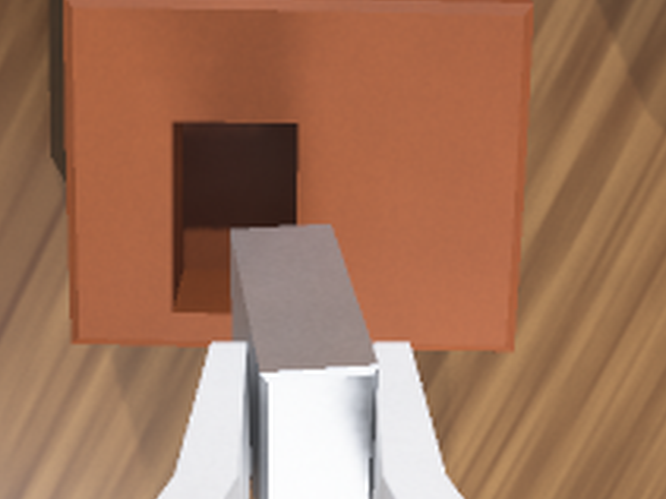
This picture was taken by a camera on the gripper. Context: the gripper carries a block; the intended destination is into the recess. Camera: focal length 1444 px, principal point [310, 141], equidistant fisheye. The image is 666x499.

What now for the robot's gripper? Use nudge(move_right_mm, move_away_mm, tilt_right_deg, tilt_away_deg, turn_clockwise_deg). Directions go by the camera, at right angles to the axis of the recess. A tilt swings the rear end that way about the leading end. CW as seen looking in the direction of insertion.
nudge(-6.9, -6.2, -9, -10, 1)
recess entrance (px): [234, 220]
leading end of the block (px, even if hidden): [279, 302]
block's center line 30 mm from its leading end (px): [315, 443]
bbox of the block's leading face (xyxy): [235, 226, 324, 374]
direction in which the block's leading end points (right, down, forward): [-0.14, -0.41, 0.90]
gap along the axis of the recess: 12.8 mm
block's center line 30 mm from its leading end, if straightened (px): [275, 399]
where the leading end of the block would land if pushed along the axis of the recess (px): [281, 270]
